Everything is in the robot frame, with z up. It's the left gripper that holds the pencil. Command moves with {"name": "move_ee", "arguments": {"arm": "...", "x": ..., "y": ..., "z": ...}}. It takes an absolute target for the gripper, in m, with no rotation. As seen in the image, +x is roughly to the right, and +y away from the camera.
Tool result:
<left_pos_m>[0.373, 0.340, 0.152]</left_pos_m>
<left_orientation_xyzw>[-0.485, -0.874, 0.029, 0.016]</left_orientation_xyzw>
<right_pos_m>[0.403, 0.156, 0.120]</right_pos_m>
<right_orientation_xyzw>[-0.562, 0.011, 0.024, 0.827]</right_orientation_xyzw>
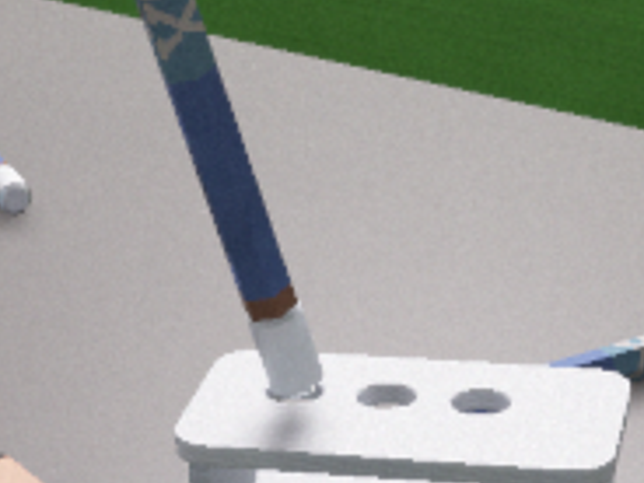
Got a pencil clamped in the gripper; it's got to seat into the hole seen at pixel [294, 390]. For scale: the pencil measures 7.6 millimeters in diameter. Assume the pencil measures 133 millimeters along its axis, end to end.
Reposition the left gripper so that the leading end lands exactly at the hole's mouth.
{"name": "move_ee", "arguments": {"arm": "left", "x": 0.372, "y": 0.345, "z": 0.149}}
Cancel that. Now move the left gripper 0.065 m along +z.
{"name": "move_ee", "arguments": {"arm": "left", "x": 0.373, "y": 0.340, "z": 0.217}}
